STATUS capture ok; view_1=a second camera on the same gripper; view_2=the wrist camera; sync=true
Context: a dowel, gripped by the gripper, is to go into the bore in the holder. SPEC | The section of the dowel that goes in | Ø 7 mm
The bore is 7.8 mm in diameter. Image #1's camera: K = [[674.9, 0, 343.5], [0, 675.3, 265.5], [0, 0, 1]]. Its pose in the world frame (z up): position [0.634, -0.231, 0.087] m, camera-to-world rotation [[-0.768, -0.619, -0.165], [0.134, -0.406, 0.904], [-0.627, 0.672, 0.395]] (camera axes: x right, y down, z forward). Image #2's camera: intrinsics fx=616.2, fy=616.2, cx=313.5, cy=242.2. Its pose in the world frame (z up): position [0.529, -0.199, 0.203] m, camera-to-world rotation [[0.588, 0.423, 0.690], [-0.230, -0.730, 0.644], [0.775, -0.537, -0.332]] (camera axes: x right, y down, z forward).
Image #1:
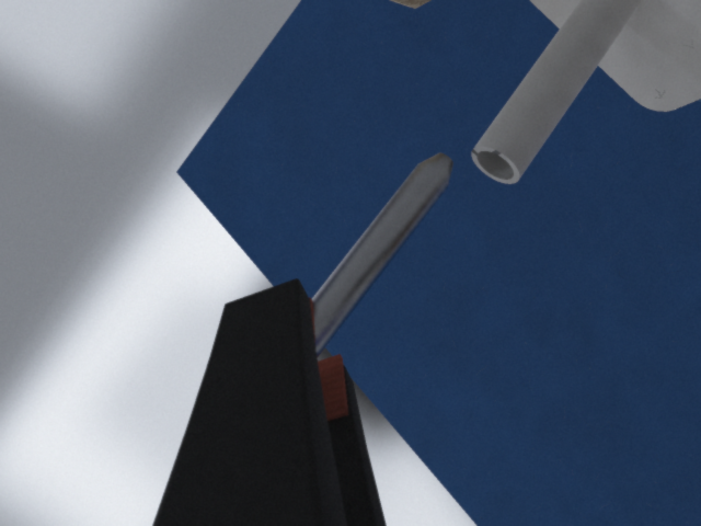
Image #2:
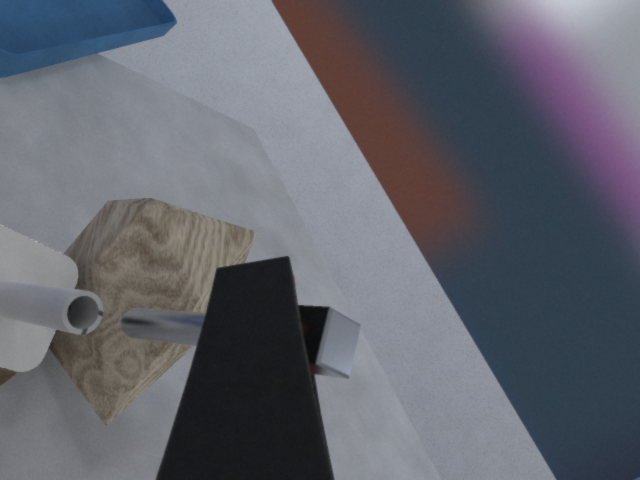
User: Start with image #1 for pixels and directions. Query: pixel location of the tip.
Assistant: (445, 159)
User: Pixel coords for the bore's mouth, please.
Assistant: (495, 165)
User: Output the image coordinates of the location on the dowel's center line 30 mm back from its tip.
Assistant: (346, 286)
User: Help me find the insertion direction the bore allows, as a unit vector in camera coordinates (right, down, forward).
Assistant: [0.58, -0.78, 0.24]
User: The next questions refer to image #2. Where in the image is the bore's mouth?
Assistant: (83, 312)
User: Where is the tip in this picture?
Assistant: (124, 321)
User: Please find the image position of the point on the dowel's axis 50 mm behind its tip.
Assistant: (284, 337)
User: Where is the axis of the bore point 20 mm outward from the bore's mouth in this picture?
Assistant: (131, 321)
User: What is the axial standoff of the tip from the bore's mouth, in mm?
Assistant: 5 mm
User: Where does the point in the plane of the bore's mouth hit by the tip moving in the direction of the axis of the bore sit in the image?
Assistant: (113, 319)
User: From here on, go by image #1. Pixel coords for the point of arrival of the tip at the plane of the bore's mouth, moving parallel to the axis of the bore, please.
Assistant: (460, 139)
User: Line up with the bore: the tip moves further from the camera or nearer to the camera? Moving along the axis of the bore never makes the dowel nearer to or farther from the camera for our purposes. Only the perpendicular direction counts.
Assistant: Further
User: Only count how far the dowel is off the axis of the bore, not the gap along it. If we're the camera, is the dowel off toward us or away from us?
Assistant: toward us
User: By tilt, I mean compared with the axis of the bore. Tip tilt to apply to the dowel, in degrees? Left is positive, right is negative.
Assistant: +2°
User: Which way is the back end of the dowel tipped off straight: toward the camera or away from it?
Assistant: The back end is tipped away from the camera.
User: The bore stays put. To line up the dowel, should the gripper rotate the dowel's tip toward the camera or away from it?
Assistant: Rotate the tip 3° away from the camera.
